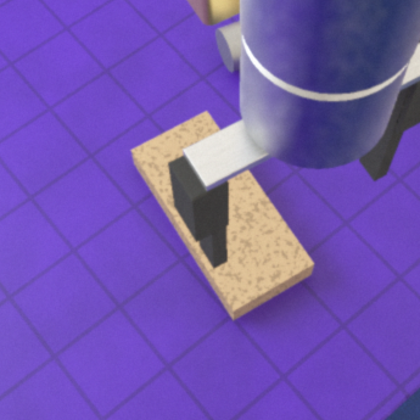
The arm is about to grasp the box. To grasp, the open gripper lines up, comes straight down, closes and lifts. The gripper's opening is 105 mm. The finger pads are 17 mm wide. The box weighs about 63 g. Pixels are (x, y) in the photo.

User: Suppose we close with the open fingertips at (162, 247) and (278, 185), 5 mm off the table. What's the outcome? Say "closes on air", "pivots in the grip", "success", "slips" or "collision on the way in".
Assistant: success
